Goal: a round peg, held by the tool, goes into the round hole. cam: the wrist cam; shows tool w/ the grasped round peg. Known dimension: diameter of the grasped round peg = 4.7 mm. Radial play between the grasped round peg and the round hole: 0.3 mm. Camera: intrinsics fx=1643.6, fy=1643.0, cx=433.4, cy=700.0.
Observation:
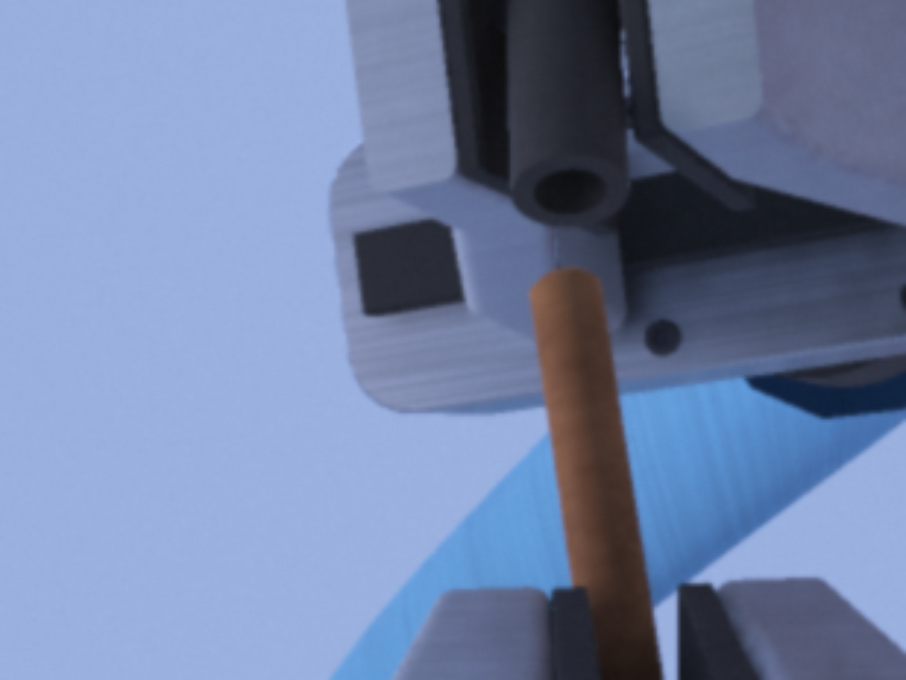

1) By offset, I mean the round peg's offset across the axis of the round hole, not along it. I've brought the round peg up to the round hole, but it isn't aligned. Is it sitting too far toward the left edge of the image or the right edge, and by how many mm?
The left edge, 1 mm
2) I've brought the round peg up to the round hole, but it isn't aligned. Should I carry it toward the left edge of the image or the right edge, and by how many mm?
The right edge, 1 mm
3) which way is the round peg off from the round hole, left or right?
left
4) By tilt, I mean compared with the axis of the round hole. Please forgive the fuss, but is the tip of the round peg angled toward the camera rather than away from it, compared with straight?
Yes
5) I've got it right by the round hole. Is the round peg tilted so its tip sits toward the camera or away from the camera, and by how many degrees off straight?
Tip toward the camera, 3°
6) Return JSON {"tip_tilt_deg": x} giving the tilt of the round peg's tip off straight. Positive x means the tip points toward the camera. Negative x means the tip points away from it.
{"tip_tilt_deg": 3}
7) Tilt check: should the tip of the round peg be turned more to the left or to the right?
right
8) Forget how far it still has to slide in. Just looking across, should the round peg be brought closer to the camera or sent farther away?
farther away
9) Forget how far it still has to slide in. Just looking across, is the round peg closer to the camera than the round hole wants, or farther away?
closer
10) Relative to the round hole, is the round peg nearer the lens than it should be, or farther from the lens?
Nearer
